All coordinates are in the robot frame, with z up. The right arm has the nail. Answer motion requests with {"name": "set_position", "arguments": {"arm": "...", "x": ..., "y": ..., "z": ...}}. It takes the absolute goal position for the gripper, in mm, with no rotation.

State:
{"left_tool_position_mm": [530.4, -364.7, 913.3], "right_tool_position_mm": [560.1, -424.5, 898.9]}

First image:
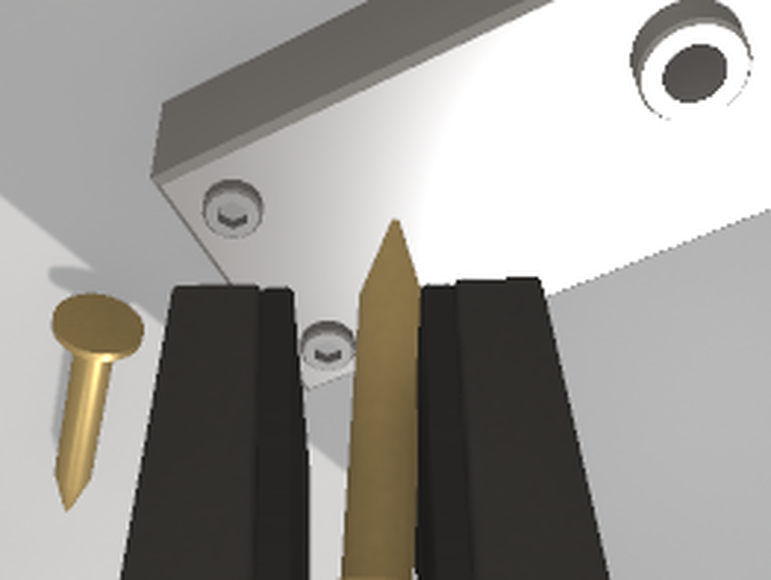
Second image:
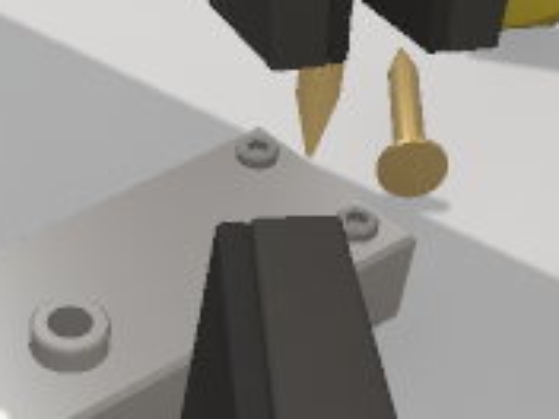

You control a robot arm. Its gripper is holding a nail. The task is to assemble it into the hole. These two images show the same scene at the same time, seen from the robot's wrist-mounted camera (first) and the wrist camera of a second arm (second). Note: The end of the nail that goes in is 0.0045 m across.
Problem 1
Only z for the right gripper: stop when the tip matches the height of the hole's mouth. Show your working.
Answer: Now at [560.1, -424.5, 898.9]
Move by [0.0, 0.0, -20.4]
x: 560.1 + 0.0 = 560.1
y: -424.5 + 0.0 = -424.5
z: 898.9 - 20.4 = 878.5
So: {"name": "set_position", "arguments": {"arm": "right", "x": 560.1, "y": -424.5, "z": 878.5}}
